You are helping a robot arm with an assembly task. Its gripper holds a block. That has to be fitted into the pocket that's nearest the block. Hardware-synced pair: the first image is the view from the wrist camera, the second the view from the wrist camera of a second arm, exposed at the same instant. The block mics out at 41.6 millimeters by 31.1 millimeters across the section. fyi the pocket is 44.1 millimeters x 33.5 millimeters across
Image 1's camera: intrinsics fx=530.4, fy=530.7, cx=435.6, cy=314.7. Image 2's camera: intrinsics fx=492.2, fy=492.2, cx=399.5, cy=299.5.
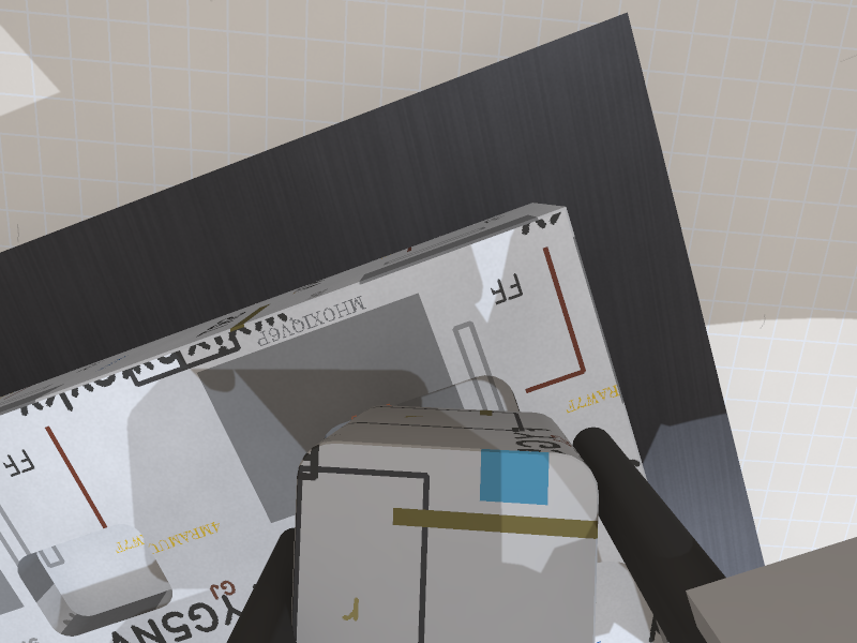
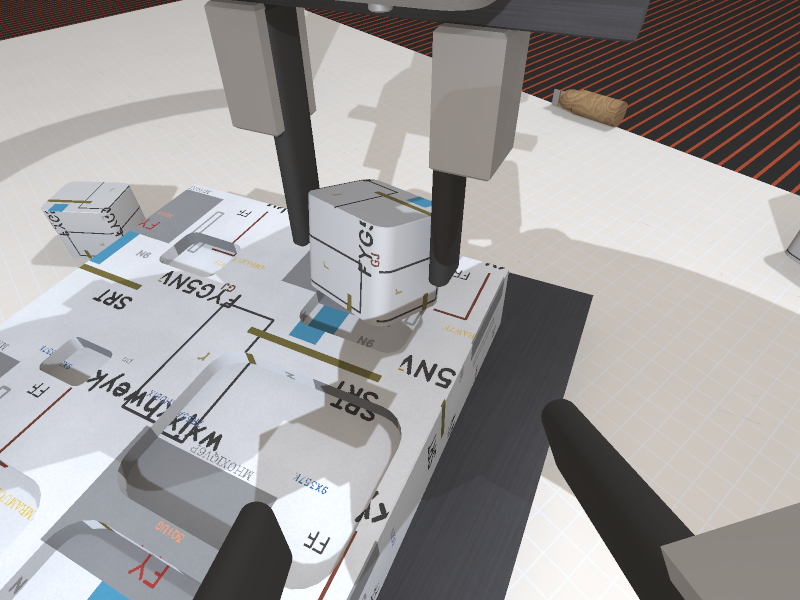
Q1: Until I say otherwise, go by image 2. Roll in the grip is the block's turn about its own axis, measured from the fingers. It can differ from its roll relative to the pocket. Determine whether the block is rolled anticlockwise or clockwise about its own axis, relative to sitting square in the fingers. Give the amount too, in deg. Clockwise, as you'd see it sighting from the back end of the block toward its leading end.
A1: clockwise, 21 degrees

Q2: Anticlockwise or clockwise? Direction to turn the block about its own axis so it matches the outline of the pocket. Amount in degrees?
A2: anticlockwise, 21 degrees

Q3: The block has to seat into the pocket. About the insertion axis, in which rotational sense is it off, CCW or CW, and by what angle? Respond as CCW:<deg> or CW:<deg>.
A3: CW:21

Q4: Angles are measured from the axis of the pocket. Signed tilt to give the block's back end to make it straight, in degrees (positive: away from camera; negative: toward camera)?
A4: -14°

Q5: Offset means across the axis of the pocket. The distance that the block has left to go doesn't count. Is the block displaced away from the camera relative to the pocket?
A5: No

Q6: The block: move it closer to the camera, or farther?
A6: Farther

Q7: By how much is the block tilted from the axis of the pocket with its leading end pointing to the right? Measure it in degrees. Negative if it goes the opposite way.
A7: -8

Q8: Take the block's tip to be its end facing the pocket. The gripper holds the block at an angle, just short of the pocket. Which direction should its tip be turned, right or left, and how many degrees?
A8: Right, 8 degrees

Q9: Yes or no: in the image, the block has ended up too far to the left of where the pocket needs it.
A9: No

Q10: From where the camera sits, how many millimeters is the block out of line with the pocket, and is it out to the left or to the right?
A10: 3.8 mm, to the right
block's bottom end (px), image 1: [455, 485]
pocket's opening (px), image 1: [433, 467]
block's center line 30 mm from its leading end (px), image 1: [443, 546]
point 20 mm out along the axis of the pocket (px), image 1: [435, 522]
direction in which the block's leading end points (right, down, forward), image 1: [0.09, 0.02, 1.00]
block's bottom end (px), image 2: [373, 291]
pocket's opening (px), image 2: [364, 307]
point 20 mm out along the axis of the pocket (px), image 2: [359, 269]
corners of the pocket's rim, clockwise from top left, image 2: [337, 266], [434, 295], [396, 357], [292, 320]
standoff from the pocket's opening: 10.4 mm
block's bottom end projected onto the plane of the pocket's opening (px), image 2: [375, 311]
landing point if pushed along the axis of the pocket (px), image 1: [452, 460]
